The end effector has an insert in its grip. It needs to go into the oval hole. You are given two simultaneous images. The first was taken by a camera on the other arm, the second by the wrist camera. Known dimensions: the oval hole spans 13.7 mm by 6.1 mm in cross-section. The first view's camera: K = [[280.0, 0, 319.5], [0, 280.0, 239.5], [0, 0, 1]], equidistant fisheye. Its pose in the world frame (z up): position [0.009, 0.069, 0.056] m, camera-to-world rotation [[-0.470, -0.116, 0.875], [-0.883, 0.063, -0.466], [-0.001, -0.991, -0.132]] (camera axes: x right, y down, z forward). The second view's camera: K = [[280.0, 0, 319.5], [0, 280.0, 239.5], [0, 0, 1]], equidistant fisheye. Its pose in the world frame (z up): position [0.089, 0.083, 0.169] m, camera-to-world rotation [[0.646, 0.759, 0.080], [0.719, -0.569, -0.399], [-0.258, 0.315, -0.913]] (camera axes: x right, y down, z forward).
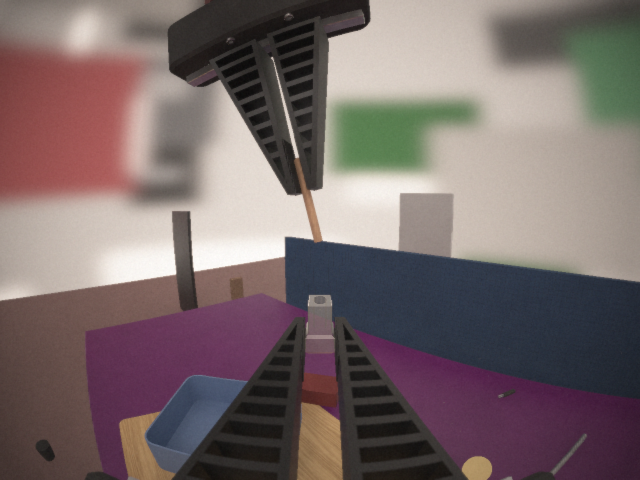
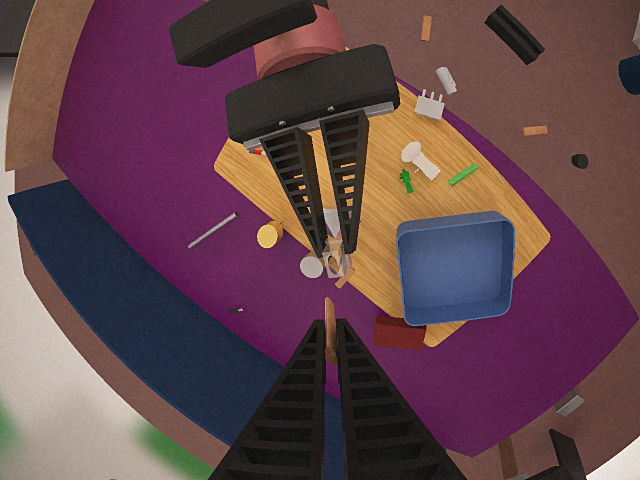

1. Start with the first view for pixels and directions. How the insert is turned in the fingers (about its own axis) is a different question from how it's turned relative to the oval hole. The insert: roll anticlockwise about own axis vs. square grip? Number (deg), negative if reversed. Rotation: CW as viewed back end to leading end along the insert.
15.0

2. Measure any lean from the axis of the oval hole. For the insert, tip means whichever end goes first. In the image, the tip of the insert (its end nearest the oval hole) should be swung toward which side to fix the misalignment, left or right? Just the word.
left

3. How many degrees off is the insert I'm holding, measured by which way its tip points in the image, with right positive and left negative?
13.9°

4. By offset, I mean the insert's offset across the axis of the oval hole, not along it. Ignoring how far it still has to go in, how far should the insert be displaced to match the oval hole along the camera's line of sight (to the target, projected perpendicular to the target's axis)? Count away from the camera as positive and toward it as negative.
-12.4 mm
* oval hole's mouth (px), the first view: (319, 299)
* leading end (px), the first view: (318, 241)
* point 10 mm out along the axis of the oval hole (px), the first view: (319, 279)
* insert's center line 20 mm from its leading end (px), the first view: (308, 202)
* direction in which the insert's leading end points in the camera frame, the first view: [0.24, 0.97, 0.07]
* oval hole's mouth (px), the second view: (333, 265)
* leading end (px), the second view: (329, 305)
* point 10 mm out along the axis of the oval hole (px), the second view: (329, 272)
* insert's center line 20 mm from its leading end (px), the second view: (330, 326)
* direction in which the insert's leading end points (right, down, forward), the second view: [0.01, -0.32, 0.95]
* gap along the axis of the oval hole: 27.0 mm
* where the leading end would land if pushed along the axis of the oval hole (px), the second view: (338, 281)
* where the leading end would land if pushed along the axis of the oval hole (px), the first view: (318, 293)
